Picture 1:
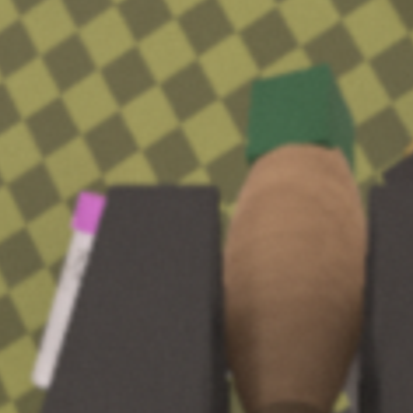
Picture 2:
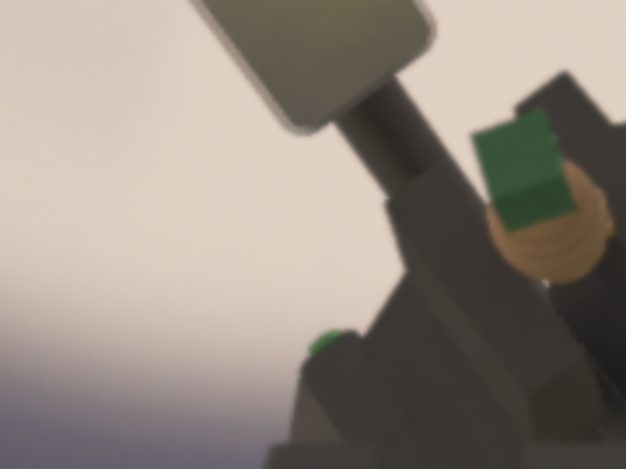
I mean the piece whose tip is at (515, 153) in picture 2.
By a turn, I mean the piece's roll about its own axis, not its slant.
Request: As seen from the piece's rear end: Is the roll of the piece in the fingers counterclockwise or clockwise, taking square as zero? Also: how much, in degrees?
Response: Counterclockwise, 20.1°
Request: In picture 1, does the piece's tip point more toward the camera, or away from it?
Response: Away
